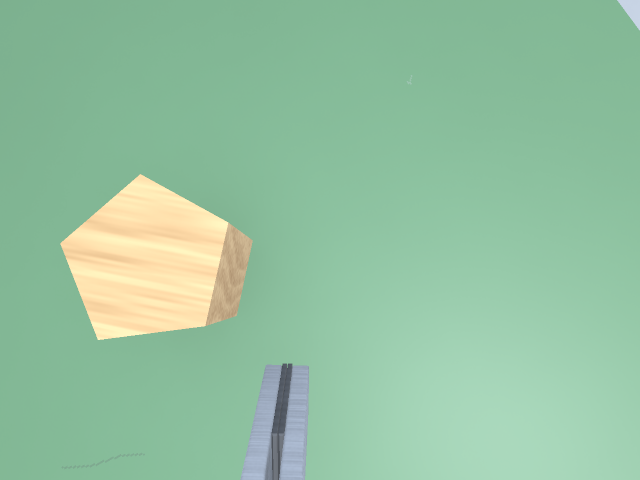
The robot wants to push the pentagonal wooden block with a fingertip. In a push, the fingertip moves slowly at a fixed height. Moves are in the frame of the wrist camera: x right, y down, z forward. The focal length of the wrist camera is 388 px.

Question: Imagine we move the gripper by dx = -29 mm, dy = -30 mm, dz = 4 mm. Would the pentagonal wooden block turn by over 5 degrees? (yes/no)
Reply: no
